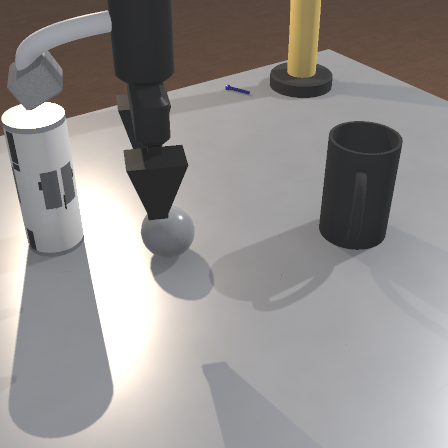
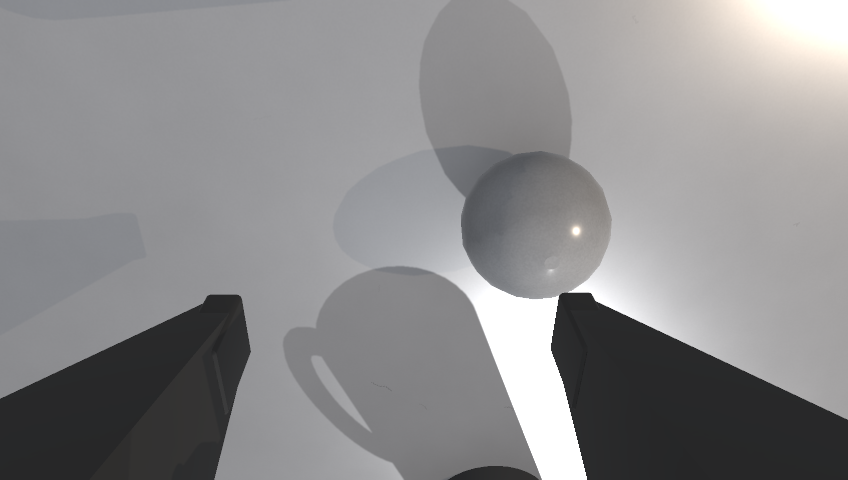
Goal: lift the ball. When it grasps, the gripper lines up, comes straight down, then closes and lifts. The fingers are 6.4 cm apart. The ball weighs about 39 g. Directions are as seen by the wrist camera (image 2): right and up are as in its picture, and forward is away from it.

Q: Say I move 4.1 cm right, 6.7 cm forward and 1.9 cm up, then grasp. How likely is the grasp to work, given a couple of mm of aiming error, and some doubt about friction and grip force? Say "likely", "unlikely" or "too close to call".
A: likely

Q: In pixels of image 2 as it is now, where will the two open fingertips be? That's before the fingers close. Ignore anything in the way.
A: (438, 236) and (628, 235)

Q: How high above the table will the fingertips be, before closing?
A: 3.1 cm

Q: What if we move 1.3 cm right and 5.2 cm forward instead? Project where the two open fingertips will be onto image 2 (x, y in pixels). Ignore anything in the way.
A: (346, 297) and (555, 296)

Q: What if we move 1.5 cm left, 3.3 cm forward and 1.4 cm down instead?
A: (230, 358) and (468, 355)
